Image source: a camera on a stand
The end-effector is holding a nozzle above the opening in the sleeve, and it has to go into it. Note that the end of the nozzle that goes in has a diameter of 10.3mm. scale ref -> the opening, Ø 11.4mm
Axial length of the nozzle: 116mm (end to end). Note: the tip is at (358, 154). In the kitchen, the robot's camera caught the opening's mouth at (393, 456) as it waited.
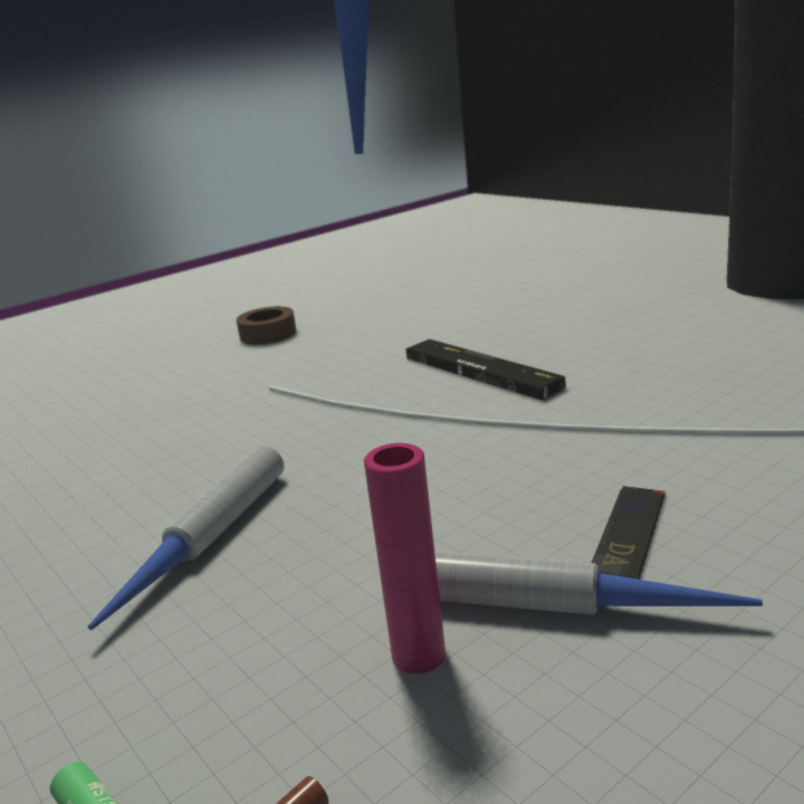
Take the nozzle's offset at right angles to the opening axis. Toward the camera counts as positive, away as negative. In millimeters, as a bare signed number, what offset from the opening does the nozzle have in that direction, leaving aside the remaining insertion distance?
-3
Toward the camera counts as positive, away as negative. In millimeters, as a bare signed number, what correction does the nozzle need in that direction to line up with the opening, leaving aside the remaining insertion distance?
3
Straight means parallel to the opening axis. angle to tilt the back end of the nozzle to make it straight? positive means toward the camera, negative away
+8°
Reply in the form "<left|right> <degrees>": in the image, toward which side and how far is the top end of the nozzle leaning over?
right 5
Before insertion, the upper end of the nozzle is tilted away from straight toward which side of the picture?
Right
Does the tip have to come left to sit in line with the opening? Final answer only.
Yes
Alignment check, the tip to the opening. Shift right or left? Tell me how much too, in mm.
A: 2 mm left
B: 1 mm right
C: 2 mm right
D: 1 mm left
D
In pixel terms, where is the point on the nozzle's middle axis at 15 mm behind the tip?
(355, 86)
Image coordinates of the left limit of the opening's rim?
(373, 458)
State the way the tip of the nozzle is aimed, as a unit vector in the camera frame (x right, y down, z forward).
[0.03, 0.96, 0.27]
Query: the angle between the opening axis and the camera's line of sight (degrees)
62
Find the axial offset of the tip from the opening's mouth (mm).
80
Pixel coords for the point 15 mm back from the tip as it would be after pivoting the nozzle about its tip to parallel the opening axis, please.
(350, 86)
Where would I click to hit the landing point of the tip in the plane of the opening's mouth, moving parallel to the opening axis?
(395, 450)
